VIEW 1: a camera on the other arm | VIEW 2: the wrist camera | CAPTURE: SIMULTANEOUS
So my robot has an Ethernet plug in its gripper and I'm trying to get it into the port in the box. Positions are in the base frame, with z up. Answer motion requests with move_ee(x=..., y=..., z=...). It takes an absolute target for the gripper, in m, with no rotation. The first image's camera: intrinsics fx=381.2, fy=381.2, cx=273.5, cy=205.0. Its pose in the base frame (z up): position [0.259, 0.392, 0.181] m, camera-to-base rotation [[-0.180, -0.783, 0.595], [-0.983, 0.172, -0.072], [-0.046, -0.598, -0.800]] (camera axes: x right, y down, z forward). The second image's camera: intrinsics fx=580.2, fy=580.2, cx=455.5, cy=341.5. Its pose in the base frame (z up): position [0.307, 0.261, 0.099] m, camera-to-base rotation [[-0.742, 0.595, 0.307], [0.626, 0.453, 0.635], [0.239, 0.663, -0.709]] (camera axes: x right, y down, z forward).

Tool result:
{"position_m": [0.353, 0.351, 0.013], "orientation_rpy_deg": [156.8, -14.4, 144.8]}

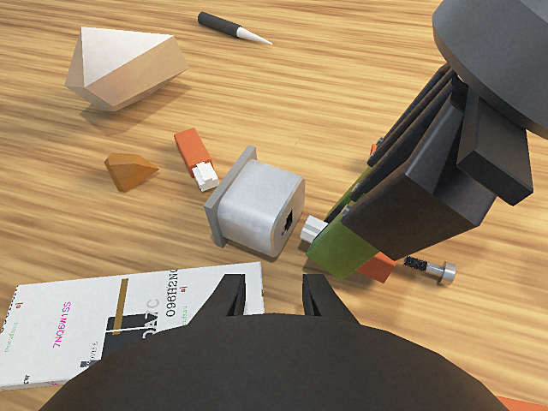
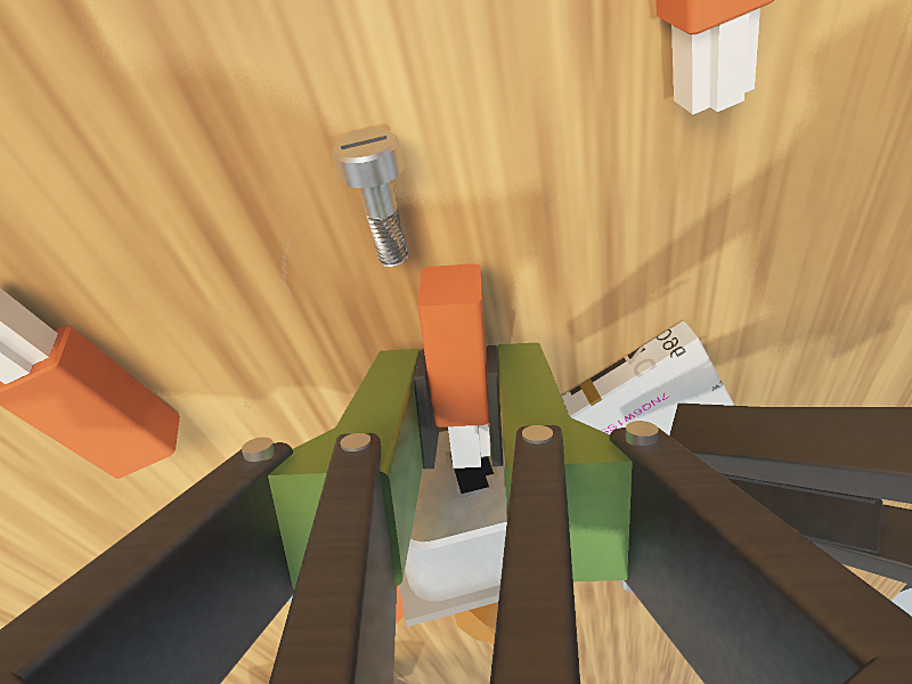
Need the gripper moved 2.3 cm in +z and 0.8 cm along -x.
move_ee(x=0.345, y=0.351, z=0.036)
